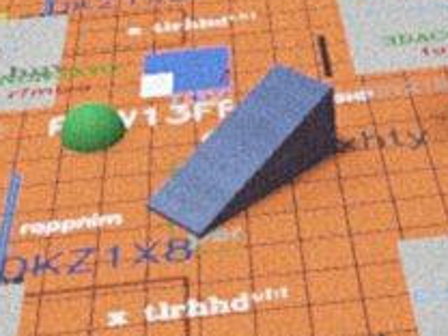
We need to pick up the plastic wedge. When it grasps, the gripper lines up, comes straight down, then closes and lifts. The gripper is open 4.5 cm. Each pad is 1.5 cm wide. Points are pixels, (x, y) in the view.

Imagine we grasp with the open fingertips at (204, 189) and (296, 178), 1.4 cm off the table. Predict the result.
It slips out of the fingers as they lift.
